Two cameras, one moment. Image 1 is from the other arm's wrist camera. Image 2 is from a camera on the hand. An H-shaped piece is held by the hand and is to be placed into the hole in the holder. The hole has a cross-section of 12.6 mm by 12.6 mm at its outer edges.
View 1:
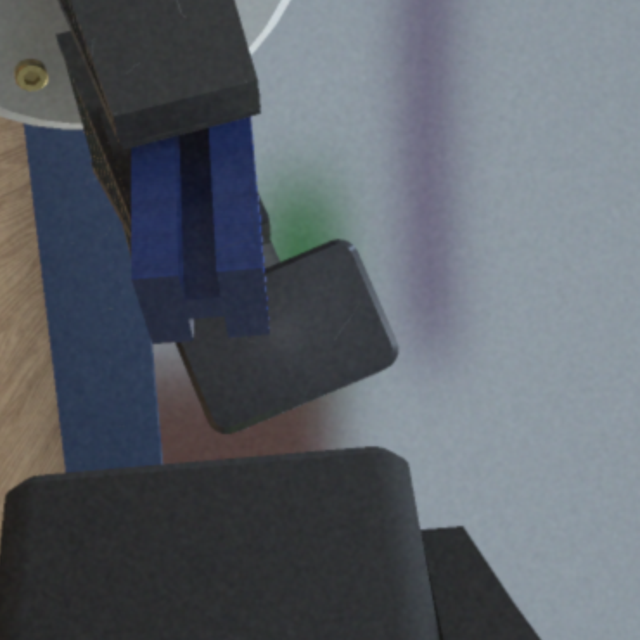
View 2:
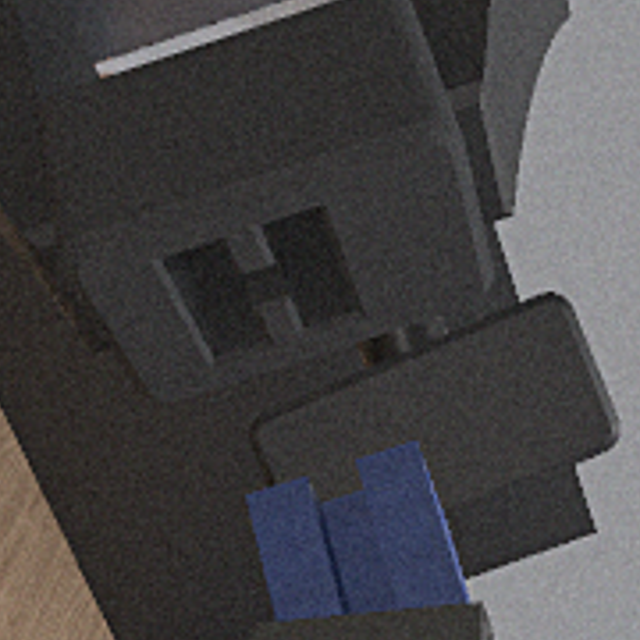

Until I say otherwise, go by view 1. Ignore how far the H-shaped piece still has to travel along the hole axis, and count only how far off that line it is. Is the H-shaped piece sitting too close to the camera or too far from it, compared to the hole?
Too close
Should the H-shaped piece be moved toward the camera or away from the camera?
away from the camera
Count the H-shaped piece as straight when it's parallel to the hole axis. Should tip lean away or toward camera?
toward
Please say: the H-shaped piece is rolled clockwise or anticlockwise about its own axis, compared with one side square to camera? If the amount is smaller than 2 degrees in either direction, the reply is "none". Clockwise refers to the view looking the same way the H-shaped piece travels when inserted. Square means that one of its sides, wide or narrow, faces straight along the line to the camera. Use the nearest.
clockwise
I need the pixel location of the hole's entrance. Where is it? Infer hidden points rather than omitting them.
[190, 514]
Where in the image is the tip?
[204, 308]
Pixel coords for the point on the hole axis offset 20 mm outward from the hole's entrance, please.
[185, 327]
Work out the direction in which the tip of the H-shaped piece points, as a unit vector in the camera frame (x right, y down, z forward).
[0.07, 0.87, -0.49]
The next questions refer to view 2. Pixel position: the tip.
[350, 506]
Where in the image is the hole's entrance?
[264, 290]
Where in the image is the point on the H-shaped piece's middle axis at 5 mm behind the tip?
[367, 566]
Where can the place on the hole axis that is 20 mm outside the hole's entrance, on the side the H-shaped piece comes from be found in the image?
[316, 493]
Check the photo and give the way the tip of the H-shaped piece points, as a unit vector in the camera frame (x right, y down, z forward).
[-0.27, -0.87, 0.42]
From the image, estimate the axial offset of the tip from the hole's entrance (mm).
21 mm
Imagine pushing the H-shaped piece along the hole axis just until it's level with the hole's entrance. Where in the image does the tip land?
[293, 292]
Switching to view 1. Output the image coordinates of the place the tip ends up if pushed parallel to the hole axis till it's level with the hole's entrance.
[212, 506]
